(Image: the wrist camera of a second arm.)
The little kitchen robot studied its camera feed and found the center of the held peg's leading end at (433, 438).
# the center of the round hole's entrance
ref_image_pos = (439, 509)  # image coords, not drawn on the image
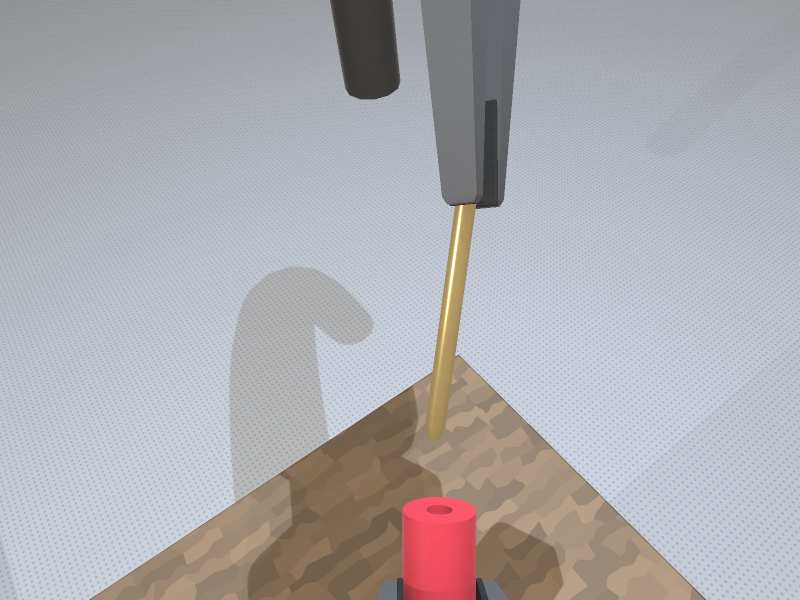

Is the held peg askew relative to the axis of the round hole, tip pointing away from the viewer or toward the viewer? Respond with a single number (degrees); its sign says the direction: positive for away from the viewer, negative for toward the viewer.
2
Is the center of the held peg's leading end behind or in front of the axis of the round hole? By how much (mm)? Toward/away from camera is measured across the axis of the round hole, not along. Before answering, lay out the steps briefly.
Tip at (433, 438), round hole at (439, 509)
Gap along the axis ≈ 13.7 mm
Pushed straight in, it lands at (433, 494)
Its miss has a component of 15.0 px away from the viewer
Scale that way ≈ 1.52 px/mm
Offset = 15.0 / 1.52 = 9.9 mm
=> 9.9 mm behind
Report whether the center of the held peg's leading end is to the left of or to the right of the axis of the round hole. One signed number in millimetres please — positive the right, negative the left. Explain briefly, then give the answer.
Tip at (433, 438), round hole at (439, 509)
Gap along the axis ≈ 13.7 mm
Pushed straight in, it lands at (433, 494)
Its miss has a component of 5.9 px to the left
Scale that way ≈ 4.31 px/mm
Offset = 5.9 / 4.31 = 1.4 mm
=> -1.4
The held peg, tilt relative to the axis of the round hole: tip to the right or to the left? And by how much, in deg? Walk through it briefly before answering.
Tip at (433, 438)
50 mm back along its center line: (462, 230)
If it were straight, that would be at (433, 228)
The difference has a component of 28.2 px to the right
At about 4.25 px/mm, that's 28.2 / 4.25 = 6.6 mm
Its rear end leans asin(6.6 / 50) = 8° that way, so its tip points to the left
=> 8° left
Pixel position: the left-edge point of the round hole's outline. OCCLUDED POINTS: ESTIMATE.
(426, 509)
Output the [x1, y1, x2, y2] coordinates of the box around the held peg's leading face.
[427, 436, 439, 439]
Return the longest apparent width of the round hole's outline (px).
26
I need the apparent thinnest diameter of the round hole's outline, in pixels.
10
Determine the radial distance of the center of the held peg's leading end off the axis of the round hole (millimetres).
9.9
